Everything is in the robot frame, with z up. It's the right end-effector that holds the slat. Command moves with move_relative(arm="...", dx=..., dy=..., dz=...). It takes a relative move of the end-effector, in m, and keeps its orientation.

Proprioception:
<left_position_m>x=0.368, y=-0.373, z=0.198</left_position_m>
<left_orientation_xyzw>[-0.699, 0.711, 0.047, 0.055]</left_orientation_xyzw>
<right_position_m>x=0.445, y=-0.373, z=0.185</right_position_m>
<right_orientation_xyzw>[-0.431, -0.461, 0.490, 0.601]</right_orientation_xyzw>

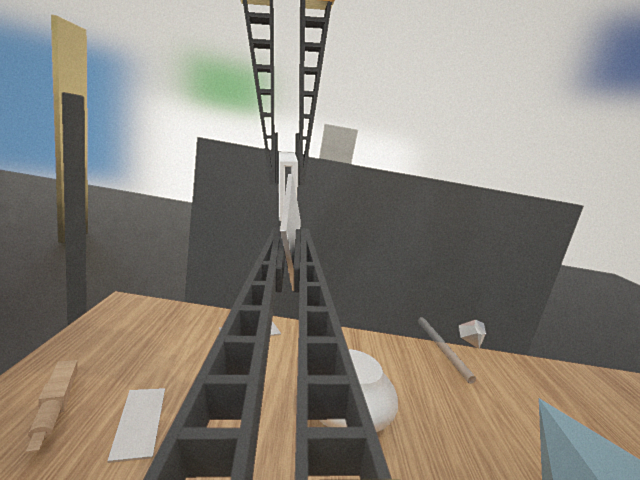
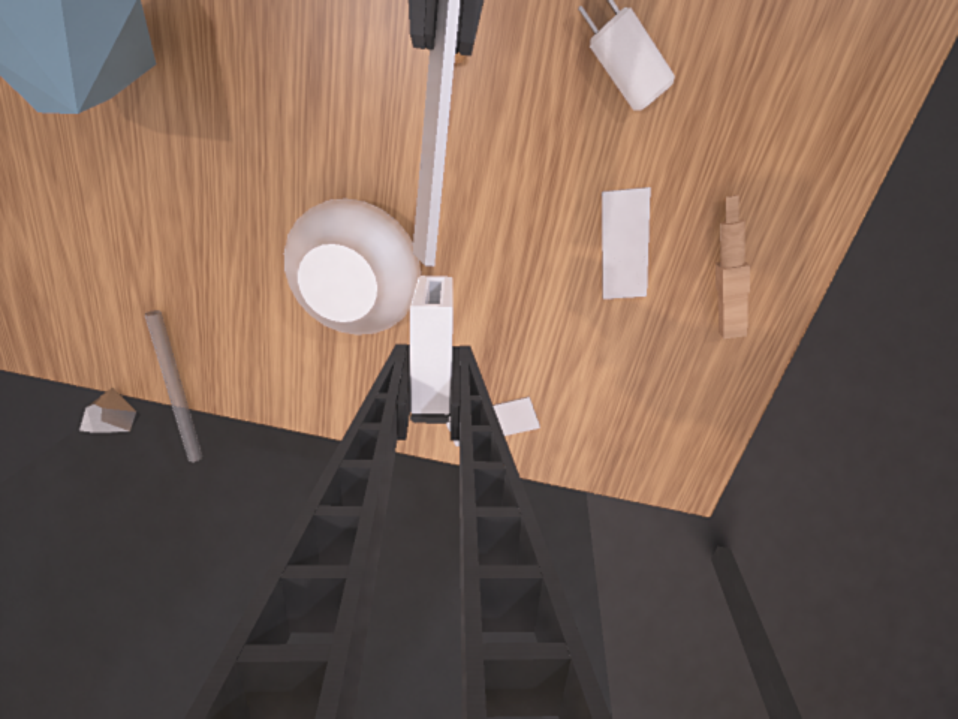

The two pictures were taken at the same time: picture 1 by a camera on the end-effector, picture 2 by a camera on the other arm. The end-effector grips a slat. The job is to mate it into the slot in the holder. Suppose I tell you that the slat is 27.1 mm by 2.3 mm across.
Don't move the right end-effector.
move_relative(arm="right", dx=0.000, dy=0.000, dz=0.000)
